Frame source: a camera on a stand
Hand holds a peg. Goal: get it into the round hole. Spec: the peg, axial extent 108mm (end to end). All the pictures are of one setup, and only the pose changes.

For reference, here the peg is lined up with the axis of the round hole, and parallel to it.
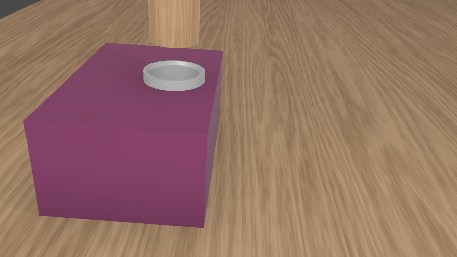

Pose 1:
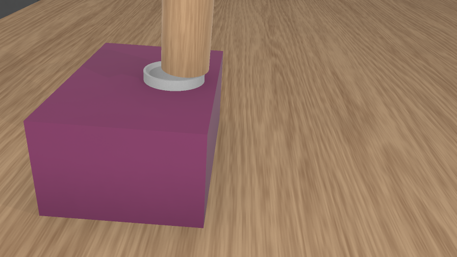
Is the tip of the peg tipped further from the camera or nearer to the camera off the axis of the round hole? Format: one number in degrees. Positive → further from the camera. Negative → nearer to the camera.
5
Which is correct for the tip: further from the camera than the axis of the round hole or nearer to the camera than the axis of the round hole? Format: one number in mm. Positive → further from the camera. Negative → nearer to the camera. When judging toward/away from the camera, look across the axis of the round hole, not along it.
1.5
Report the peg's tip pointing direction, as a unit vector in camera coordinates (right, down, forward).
[-0.09, 0.85, 0.52]

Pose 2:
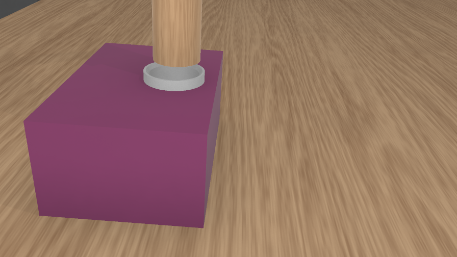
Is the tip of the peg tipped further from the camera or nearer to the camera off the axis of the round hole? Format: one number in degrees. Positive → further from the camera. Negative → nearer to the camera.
0
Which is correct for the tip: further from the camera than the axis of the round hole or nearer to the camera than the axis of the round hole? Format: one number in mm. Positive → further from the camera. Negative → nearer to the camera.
7.6
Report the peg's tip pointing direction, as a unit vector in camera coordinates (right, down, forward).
[-0.06, 0.89, 0.45]

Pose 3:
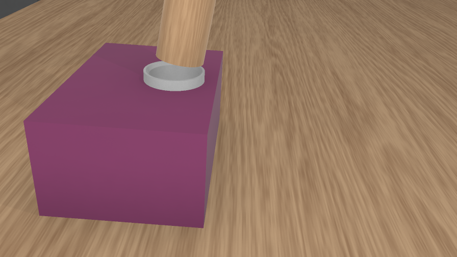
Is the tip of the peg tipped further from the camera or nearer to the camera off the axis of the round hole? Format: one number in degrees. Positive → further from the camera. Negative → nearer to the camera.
-2
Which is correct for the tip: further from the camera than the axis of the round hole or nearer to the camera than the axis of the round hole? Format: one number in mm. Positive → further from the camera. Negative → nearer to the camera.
2.8
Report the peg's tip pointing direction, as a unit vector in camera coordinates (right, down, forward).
[-0.21, 0.89, 0.40]
